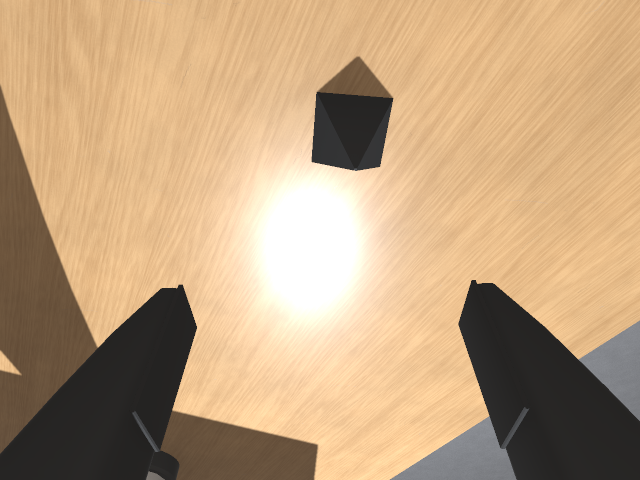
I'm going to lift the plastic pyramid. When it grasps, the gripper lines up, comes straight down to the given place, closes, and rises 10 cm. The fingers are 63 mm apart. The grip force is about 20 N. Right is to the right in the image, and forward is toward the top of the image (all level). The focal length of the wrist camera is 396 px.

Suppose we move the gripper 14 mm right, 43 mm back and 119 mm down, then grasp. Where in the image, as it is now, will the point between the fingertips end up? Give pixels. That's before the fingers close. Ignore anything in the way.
[349, 190]

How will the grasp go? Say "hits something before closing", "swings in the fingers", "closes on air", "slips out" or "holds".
closes on air
